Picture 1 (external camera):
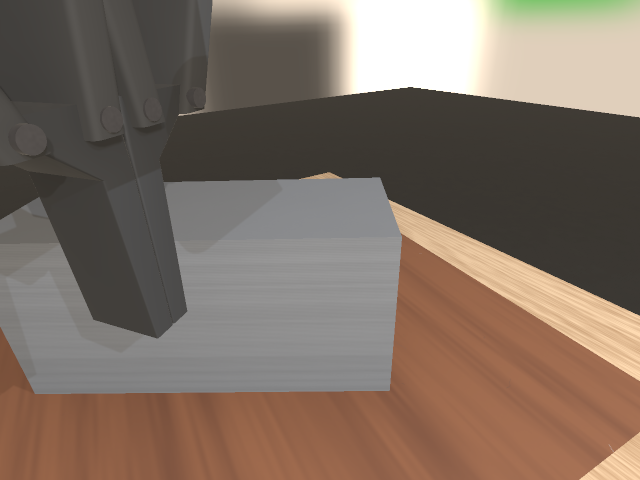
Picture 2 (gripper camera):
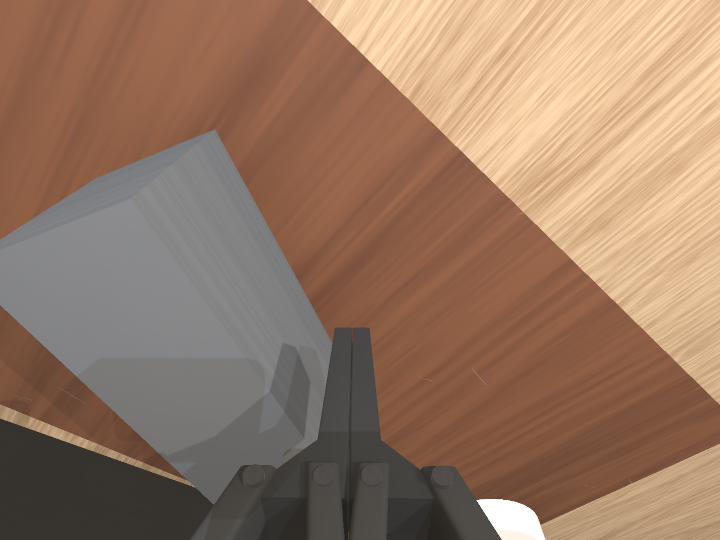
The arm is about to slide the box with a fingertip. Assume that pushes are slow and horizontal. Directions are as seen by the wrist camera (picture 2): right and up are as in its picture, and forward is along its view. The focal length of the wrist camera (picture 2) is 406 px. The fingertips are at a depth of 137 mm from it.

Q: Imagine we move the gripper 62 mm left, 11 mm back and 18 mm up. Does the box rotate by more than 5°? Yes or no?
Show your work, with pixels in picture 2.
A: The push goes from (352, 351) to (152, 301).
In picture 2, it goes mostly left.
The center of mass is at (221, 337). Projected to the push's height, it's at (197, 393).
The push's line passes above the center of mass.
Pushing left, above the center of mass, turns it counterclockwise.
Answer: Yes

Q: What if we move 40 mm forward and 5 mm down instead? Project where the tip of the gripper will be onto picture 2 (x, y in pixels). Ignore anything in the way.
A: (354, 344)

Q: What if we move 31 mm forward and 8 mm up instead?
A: (353, 317)

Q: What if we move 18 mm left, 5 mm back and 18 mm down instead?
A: (296, 411)

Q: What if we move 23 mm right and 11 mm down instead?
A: (421, 383)

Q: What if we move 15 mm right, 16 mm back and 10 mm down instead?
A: (401, 396)
